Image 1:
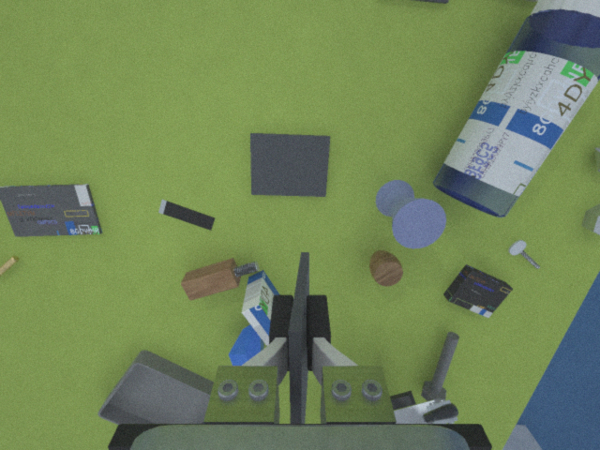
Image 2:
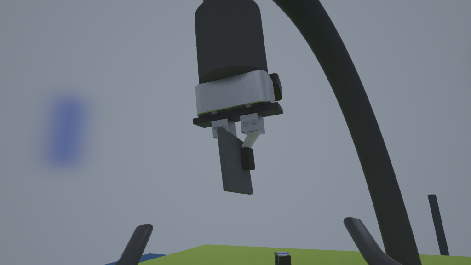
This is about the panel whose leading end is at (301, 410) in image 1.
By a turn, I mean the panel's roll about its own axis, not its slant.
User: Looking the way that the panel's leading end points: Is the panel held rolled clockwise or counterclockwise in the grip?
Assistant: clockwise

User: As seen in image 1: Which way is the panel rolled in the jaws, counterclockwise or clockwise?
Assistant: clockwise

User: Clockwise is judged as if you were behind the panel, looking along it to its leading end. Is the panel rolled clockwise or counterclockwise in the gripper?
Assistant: clockwise

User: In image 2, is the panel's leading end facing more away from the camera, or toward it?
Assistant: toward
